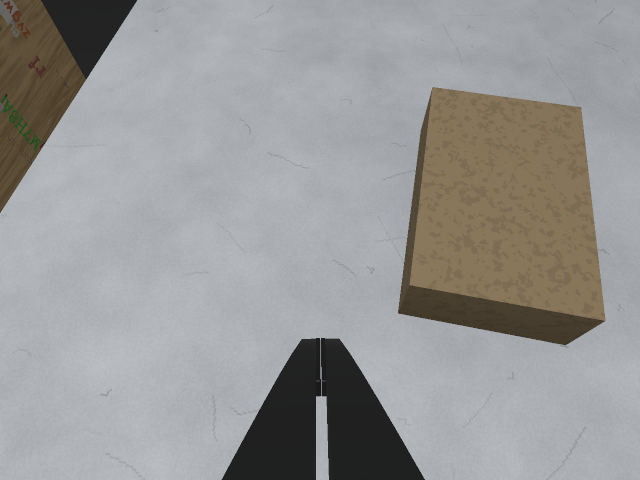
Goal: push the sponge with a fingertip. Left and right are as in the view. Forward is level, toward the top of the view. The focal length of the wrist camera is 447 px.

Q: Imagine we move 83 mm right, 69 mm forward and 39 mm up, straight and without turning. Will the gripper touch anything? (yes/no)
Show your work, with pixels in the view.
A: Path of the gripper's tip: [320, 344] to [574, 101]
Height above the table: 20 mm to 58 mm
Nothing is in the way.
Answer: no

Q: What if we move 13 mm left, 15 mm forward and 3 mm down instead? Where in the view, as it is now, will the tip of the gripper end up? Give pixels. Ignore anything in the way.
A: [282, 305]

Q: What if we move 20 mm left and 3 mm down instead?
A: [261, 346]

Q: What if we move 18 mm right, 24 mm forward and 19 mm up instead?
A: [377, 252]

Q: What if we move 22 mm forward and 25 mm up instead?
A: [320, 249]

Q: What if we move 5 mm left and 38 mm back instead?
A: [302, 476]

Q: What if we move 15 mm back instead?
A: [320, 390]
